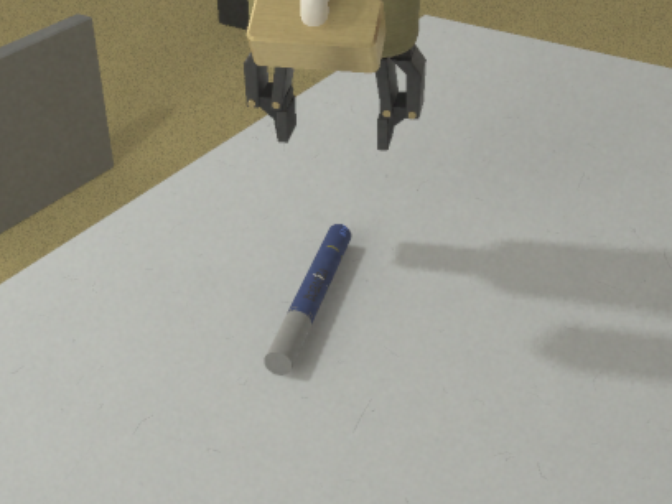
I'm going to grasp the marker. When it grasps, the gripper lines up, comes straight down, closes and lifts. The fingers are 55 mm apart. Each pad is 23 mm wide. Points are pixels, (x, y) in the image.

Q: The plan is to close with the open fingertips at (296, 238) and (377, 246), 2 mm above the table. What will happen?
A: It's held firmly, and lifts cleanly.
